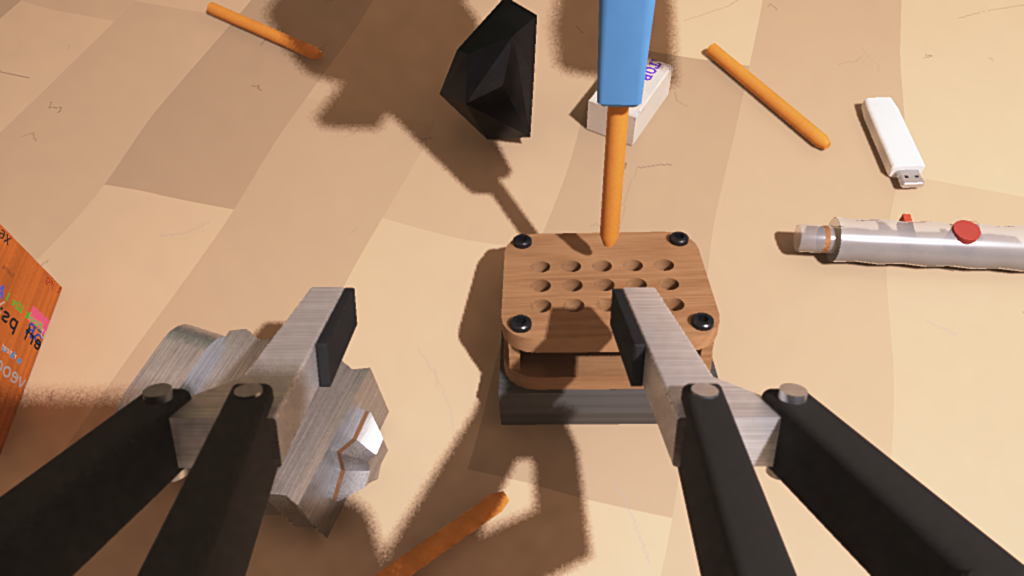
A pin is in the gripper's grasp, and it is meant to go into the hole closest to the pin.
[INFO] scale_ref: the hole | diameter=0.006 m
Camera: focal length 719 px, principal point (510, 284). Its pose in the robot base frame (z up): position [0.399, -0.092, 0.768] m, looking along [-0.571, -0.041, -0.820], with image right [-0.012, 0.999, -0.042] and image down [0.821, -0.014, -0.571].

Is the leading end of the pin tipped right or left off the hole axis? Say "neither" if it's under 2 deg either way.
neither
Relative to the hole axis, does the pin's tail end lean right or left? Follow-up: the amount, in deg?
right, 1 deg
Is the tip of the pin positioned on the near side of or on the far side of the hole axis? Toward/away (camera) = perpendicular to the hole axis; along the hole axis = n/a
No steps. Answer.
near side
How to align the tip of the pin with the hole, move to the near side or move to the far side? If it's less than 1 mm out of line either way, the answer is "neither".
far side
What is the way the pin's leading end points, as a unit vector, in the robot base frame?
[0.31, -0.01, -0.95]
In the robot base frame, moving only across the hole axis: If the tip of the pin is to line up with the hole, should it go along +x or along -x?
-x
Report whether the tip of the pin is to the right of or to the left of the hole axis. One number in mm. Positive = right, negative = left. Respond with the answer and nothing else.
2
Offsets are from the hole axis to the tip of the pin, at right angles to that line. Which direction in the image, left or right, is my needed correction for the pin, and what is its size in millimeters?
Left, 2 mm
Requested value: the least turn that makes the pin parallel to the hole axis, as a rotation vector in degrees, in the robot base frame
[1, 1, 0]
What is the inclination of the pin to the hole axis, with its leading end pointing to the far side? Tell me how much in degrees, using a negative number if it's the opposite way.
-1
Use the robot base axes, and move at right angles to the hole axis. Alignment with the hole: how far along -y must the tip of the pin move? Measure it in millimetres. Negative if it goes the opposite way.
1
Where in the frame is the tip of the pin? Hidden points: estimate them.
(608, 244)
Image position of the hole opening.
(602, 265)
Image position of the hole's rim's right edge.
(611, 266)
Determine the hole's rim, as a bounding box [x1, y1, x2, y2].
[592, 260, 611, 271]
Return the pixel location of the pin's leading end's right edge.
(613, 244)
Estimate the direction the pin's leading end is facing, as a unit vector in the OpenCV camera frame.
[0.02, 0.80, 0.60]
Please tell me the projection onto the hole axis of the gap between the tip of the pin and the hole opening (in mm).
9 mm
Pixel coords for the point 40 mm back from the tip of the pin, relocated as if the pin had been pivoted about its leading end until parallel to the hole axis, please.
(615, 117)
